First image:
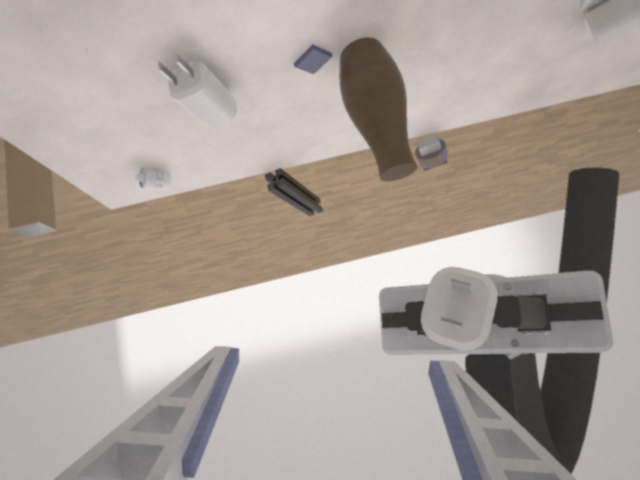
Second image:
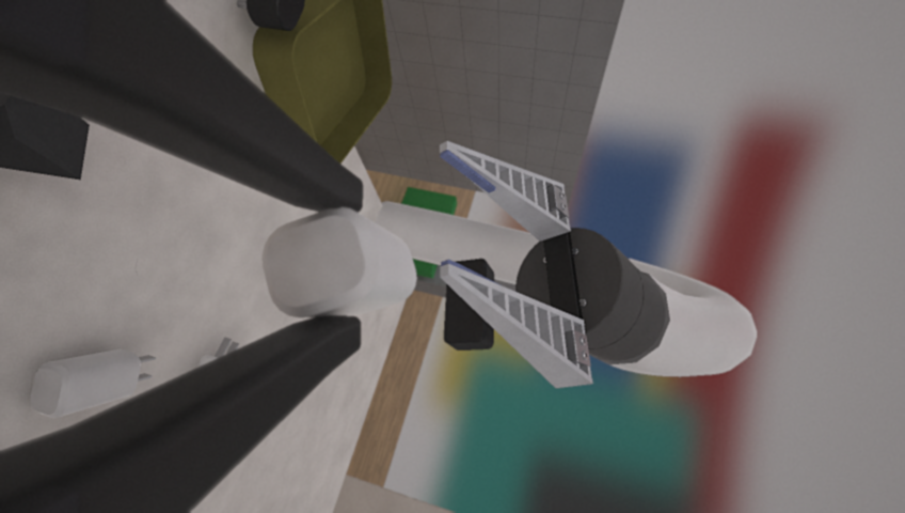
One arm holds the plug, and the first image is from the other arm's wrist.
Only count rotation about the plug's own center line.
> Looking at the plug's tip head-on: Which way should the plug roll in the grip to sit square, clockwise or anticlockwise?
anticlockwise
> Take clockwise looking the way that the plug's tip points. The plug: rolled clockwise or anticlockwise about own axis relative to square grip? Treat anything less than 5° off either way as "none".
anticlockwise
